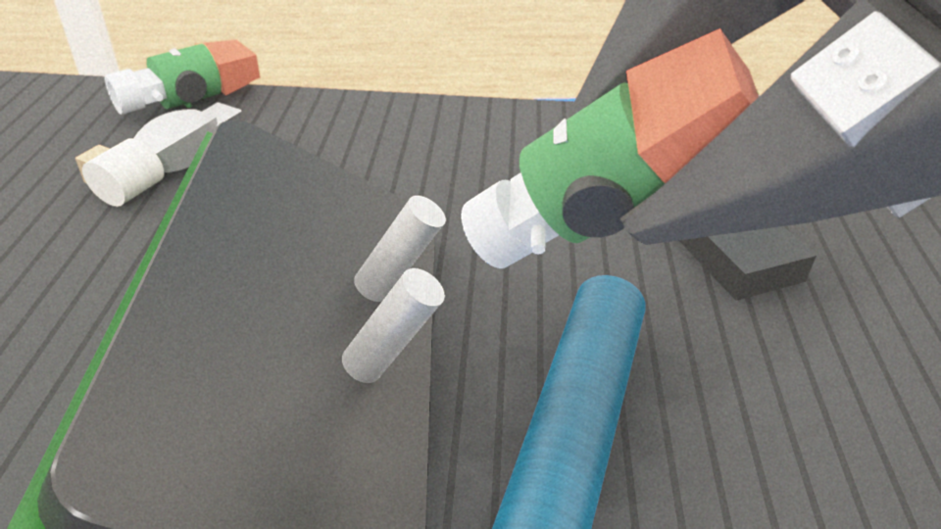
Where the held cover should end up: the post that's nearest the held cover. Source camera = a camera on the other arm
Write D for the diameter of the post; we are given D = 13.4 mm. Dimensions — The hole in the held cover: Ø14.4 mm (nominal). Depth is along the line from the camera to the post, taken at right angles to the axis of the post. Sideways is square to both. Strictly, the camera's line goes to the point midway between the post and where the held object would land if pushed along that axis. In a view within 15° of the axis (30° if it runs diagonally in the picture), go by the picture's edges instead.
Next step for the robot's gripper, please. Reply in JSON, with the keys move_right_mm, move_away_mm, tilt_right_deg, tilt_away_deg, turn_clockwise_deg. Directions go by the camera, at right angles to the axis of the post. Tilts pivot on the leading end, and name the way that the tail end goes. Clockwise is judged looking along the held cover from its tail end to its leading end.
{"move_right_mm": -4.4, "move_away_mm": -4.2, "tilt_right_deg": -17, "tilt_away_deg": 1, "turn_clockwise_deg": 0}

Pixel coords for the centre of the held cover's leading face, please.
[486, 234]

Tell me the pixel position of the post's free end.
[423, 286]

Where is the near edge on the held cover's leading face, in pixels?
[474, 250]

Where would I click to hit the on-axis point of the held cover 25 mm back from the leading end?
[562, 189]

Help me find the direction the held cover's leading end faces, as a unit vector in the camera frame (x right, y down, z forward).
[-0.73, 0.43, 0.52]

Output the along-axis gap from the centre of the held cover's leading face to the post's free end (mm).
23

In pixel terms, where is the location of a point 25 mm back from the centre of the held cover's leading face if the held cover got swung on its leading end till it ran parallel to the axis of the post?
[542, 167]

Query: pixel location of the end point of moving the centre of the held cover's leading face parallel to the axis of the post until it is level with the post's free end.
[441, 289]
